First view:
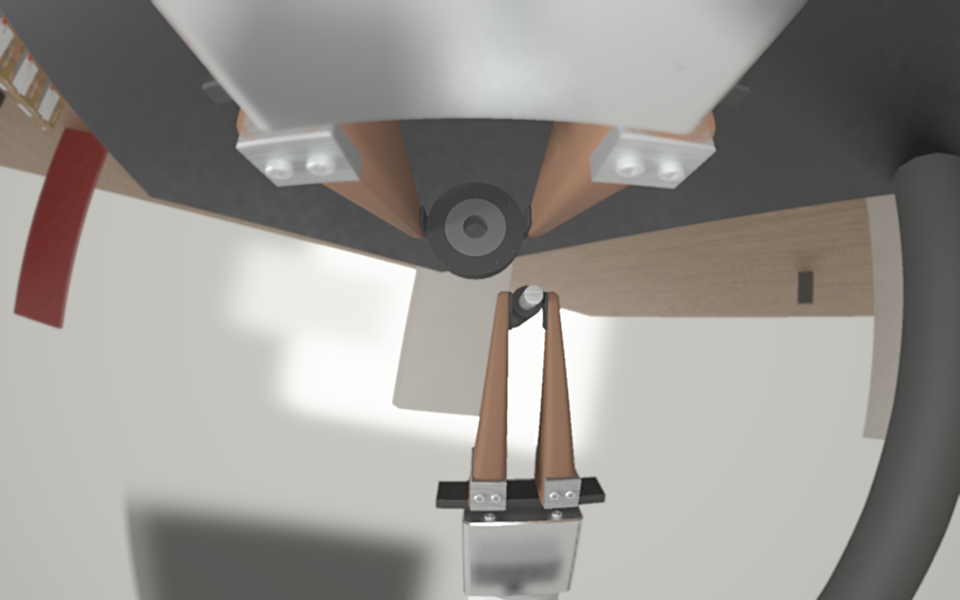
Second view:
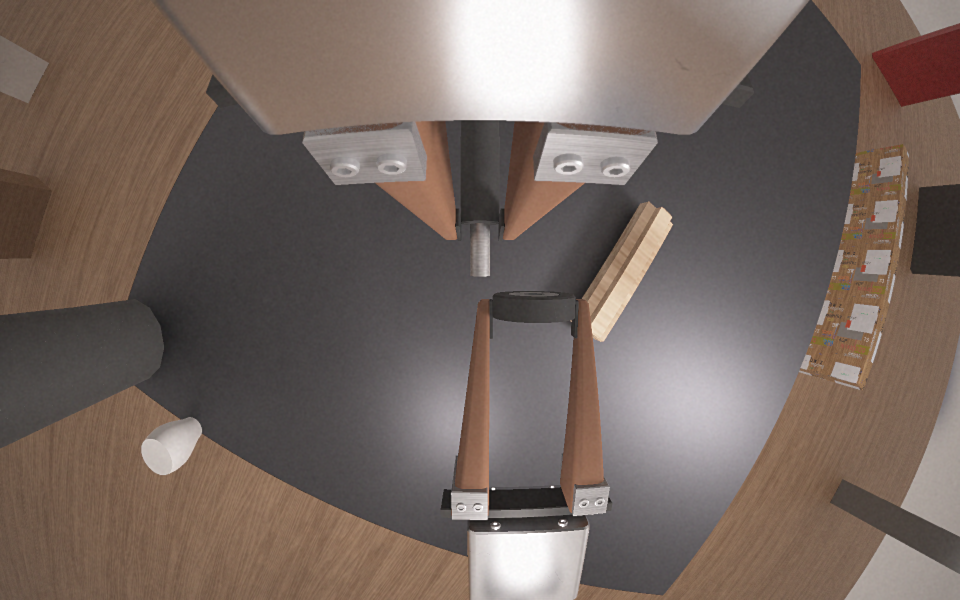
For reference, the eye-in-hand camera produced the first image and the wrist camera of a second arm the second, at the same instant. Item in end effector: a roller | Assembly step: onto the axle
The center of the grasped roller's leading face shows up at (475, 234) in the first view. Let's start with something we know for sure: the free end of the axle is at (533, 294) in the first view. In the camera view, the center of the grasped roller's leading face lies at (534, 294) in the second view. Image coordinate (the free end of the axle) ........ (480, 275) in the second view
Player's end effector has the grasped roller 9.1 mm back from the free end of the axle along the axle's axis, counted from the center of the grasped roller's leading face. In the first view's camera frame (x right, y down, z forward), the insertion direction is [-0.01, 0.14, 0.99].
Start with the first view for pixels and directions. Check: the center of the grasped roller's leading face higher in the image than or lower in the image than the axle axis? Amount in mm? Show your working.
Leading end at (475, 234), axle at (533, 294)
Gap along the axis ≈ 9.1 mm
Pushed straight on, it lands at (475, 241)
Its miss has a component of 53.4 px toward the top of the picture
Scale that way ≈ 2.3 px/mm
Offset = 53.4 / 2.3 = 23.2 mm
So: 23.2 mm higher
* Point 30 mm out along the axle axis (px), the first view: (545, 281)
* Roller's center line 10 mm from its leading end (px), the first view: (475, 227)
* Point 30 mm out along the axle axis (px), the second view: (480, 350)
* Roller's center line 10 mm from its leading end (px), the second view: (533, 315)
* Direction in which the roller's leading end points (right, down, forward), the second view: [0.00, -0.99, -0.10]
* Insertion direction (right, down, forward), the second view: [0.00, -0.99, -0.10]
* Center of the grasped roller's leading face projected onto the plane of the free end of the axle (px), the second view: (534, 274)
